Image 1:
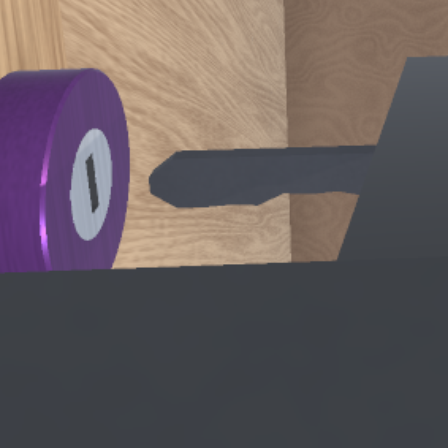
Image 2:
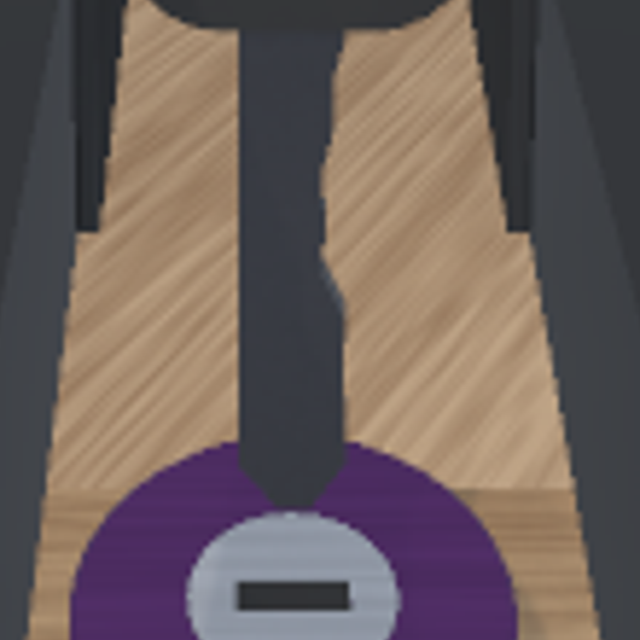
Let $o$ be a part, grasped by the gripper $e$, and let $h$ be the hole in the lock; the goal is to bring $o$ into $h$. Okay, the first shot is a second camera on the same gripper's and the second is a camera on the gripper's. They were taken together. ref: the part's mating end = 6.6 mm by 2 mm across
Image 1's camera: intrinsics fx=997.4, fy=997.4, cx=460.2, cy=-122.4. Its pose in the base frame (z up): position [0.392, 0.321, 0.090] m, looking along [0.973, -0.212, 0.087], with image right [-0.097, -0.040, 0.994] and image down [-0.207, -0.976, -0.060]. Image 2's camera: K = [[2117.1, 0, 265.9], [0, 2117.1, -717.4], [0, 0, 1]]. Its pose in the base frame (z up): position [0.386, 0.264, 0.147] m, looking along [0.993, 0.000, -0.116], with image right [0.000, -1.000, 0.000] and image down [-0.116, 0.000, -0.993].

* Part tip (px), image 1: [151, 181]
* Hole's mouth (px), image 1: [92, 183]
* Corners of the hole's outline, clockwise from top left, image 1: [92, 152], [98, 205], [92, 215], [85, 161]
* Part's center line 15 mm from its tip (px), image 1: [278, 177]
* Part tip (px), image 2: [293, 494]
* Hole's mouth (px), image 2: [292, 595]
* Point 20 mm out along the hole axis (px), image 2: [293, 304]
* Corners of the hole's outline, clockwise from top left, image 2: [235, 580], [349, 580], [351, 611], [234, 611]
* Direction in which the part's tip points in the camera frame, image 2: [0.00, 0.98, 0.22]
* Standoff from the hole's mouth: 7.1 mm
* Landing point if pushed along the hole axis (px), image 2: [293, 595]
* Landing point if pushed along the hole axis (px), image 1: [92, 183]
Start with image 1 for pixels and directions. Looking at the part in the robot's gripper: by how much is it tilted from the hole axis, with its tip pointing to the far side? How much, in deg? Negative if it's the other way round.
0
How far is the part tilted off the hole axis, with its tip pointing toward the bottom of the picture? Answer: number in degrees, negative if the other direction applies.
0
